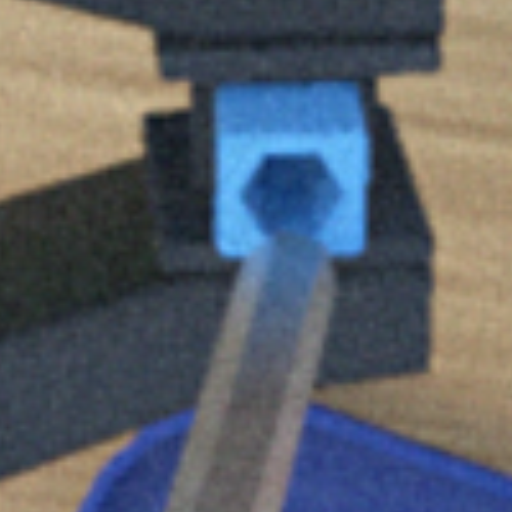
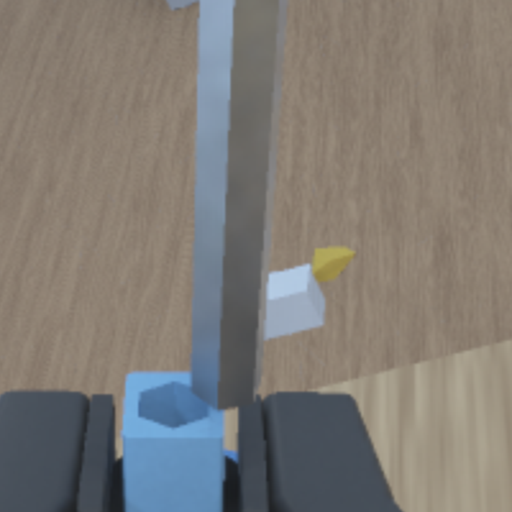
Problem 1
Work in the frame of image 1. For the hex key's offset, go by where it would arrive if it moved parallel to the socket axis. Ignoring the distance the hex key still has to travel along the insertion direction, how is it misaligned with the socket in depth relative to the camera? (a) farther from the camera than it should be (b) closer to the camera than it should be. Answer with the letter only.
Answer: a
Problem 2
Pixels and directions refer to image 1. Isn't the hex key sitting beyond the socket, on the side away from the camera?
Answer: Yes
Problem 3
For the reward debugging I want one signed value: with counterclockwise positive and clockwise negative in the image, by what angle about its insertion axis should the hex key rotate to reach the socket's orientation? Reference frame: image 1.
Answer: 15°
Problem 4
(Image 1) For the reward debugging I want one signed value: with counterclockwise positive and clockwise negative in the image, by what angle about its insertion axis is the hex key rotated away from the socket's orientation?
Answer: -15°
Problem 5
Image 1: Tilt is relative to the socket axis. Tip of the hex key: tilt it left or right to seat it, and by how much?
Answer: Left by 10°
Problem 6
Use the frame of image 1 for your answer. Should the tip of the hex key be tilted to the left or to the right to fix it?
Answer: The tip should be tilted to the left.
